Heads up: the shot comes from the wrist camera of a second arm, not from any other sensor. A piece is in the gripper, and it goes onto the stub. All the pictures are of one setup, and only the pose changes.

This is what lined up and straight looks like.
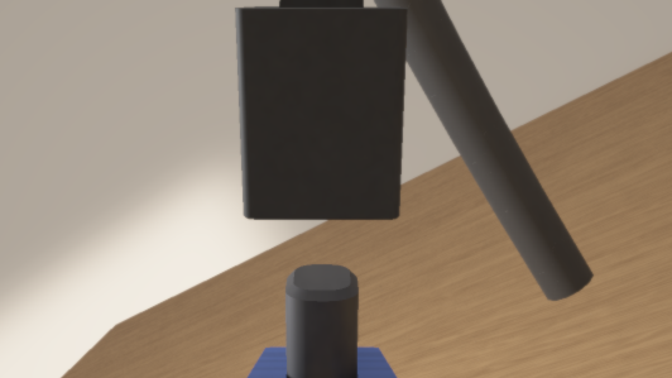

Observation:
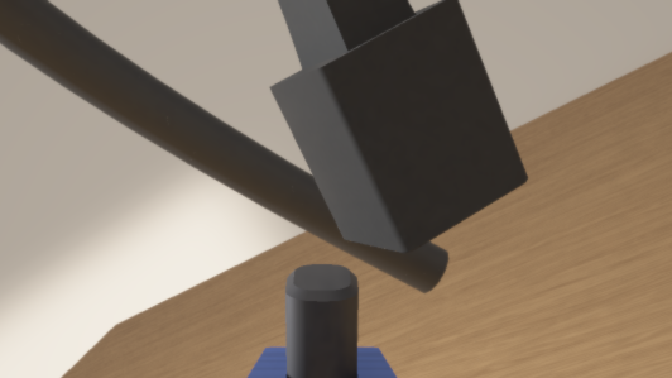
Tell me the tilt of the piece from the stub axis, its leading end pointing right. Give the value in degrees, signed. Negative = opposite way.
26.3
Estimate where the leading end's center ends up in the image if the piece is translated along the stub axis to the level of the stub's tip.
x=426, y=276
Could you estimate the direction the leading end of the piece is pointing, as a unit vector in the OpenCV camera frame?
[0.44, 0.83, 0.33]
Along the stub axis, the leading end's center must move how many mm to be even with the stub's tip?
9.4 mm

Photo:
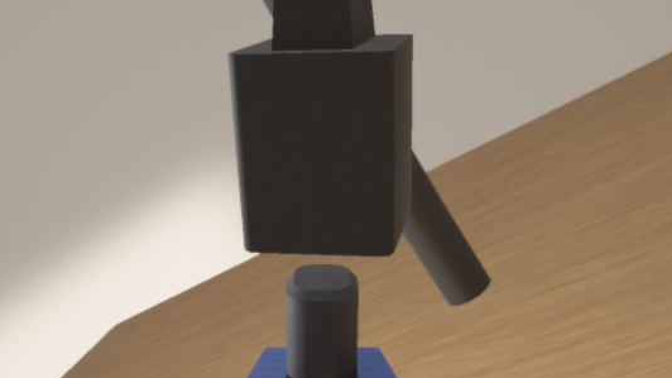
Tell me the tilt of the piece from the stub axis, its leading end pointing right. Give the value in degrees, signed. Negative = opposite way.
2.3
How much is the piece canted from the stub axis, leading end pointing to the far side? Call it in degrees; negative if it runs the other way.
2.0
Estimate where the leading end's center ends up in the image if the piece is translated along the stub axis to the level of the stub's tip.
x=333, y=276
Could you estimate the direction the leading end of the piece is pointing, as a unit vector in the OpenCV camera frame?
[0.04, 0.90, 0.43]
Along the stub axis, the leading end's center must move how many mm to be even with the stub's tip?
7.1 mm

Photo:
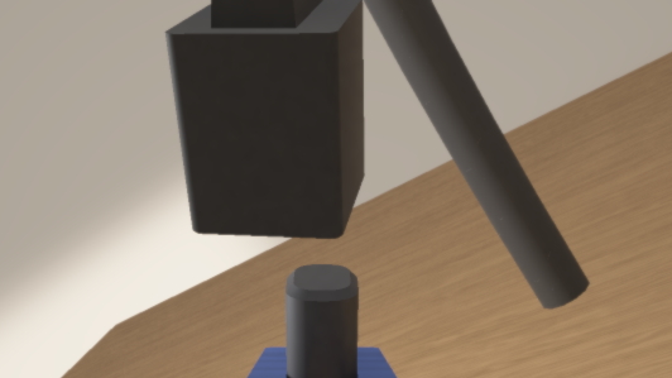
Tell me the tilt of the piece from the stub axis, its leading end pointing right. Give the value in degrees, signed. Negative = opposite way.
2.5
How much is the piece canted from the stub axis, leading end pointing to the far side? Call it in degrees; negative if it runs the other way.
8.9
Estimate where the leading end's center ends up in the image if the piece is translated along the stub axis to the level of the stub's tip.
x=285, y=277
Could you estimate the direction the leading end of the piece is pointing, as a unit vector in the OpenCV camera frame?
[0.04, 0.84, 0.53]
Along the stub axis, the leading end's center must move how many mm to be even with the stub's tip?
10.9 mm

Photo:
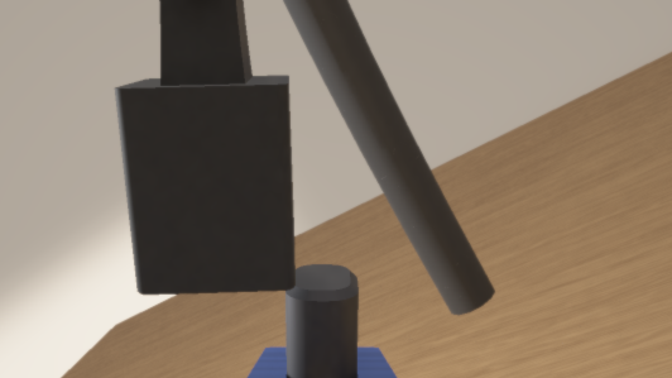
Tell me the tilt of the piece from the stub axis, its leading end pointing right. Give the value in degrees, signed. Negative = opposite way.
1.2
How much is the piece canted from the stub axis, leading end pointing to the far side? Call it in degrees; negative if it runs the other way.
-2.3
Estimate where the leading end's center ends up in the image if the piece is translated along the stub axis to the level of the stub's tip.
x=224, y=287
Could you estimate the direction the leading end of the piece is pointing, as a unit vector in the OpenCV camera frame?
[0.02, 0.93, 0.36]
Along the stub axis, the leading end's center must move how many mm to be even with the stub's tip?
2.8 mm

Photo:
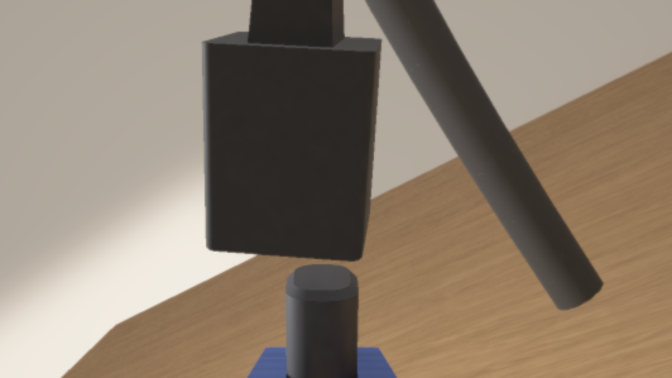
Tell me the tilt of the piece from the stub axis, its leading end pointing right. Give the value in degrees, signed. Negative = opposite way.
-2.4
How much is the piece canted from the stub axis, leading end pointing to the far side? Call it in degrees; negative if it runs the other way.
1.3
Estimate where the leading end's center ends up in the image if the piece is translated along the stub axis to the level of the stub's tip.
x=295, y=283
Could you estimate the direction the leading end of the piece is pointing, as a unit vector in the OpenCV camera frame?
[-0.04, 0.91, 0.42]
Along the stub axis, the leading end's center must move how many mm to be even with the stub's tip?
7.5 mm

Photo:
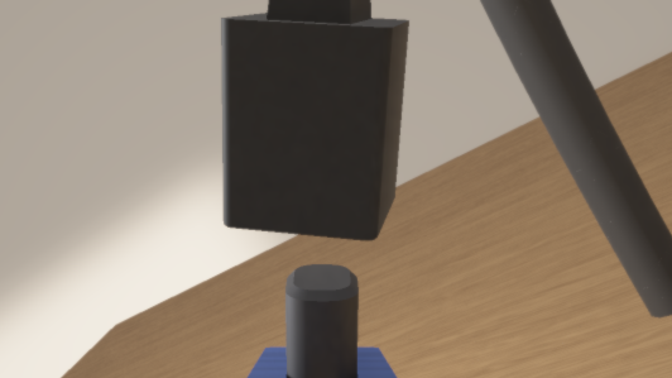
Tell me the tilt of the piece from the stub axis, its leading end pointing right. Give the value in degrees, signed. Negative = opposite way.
-2.4
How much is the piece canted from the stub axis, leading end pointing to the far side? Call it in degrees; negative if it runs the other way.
1.3
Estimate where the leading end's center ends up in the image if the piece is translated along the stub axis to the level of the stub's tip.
x=315, y=280
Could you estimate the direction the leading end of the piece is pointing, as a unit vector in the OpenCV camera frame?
[-0.04, 0.91, 0.42]
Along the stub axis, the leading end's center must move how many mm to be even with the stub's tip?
9.9 mm

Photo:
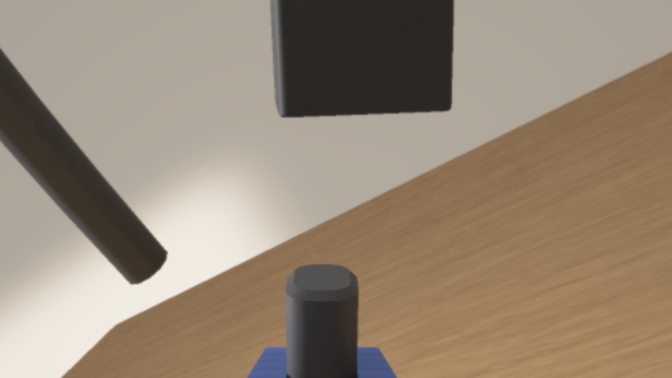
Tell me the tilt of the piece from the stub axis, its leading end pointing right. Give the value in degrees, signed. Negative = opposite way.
1.9
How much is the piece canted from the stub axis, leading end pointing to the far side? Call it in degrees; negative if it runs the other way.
-2.8
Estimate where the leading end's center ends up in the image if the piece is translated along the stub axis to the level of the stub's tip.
x=352, y=288
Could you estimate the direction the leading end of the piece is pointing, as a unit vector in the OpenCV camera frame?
[0.03, 0.94, 0.35]
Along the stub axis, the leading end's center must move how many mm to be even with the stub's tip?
24.0 mm
